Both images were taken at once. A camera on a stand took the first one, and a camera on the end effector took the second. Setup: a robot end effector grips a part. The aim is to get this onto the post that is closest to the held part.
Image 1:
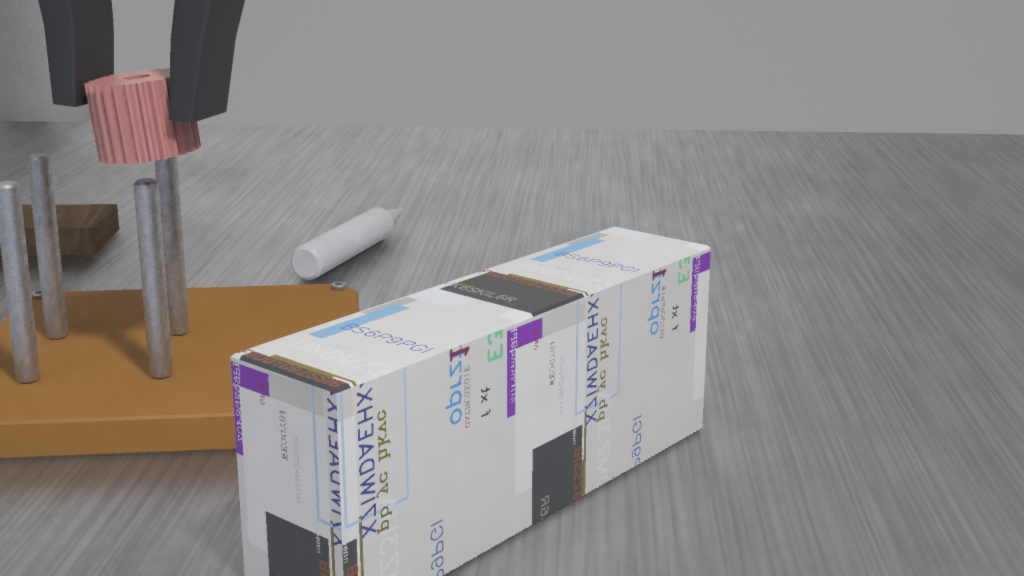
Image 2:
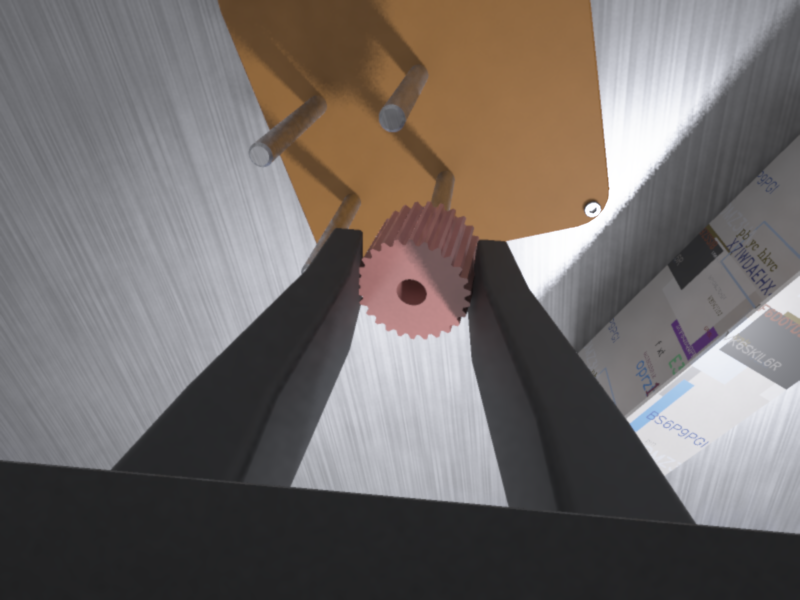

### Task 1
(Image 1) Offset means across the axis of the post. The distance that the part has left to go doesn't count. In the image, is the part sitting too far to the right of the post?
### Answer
Yes
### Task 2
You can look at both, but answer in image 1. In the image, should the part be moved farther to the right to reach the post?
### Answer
No
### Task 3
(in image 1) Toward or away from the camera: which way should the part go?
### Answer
Toward the camera
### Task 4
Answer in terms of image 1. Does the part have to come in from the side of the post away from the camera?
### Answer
Yes
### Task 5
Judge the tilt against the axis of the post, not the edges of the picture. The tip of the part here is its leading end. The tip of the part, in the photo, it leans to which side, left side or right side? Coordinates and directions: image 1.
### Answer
right
